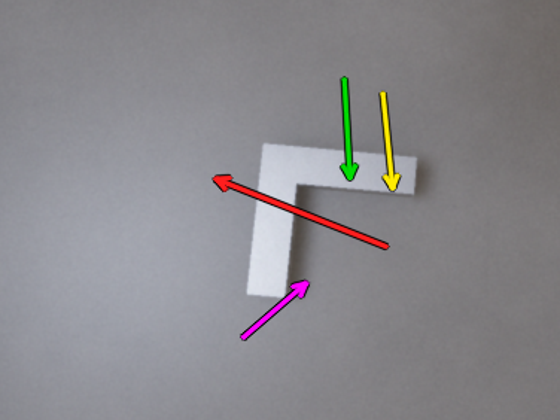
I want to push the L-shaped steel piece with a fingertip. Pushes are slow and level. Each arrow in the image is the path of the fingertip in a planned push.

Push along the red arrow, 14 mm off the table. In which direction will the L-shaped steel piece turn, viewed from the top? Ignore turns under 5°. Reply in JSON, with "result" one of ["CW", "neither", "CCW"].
{"result": "CW"}
